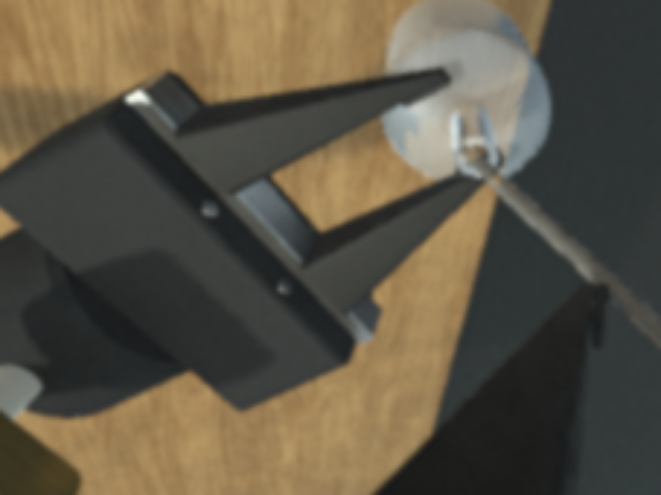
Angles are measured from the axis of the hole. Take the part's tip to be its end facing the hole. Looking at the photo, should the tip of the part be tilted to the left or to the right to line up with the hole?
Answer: To the right.
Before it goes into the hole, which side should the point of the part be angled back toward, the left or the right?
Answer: It should be angled back toward the right.
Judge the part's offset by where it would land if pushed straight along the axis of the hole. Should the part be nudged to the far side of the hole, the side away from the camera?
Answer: Yes
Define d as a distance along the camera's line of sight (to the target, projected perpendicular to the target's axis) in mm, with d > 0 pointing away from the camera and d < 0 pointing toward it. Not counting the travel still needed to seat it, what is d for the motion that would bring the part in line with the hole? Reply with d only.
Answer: 5.9
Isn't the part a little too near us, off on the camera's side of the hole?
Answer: Yes
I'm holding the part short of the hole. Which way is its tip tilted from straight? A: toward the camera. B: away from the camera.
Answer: A
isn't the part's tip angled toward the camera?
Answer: yes
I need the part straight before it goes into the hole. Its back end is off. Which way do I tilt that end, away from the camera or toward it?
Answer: Toward the camera.
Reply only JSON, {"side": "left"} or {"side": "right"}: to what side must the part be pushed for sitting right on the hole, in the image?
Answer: {"side": "right"}
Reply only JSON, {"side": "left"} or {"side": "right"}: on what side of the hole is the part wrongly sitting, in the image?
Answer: {"side": "left"}
